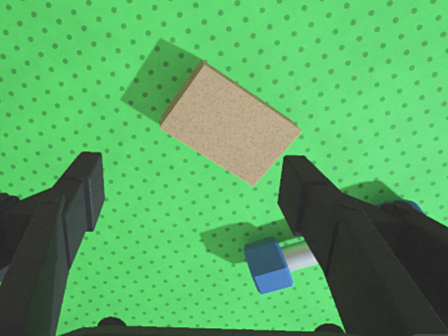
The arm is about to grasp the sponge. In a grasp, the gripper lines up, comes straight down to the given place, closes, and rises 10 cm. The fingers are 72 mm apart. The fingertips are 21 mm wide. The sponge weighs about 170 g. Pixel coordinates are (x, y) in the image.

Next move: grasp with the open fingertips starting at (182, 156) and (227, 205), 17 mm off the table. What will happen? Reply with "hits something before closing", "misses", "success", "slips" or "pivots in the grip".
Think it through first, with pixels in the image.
Way in: clear.
Between the pads: nothing. They close 7 mm to the side of it.
Answer: misses
